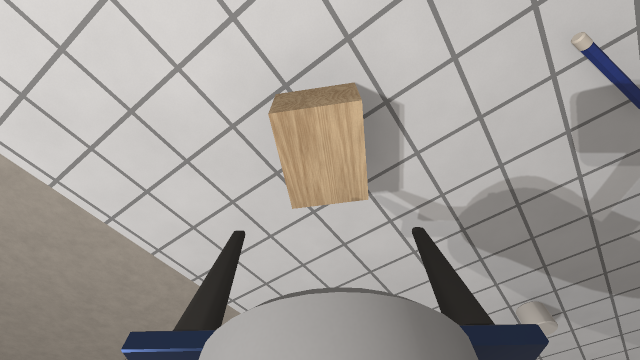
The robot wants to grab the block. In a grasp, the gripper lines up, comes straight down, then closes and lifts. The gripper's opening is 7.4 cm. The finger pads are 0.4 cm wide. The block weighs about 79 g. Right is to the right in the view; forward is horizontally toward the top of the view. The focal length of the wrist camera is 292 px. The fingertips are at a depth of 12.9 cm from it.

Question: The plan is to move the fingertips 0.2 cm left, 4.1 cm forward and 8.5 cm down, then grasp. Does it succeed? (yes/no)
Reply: no
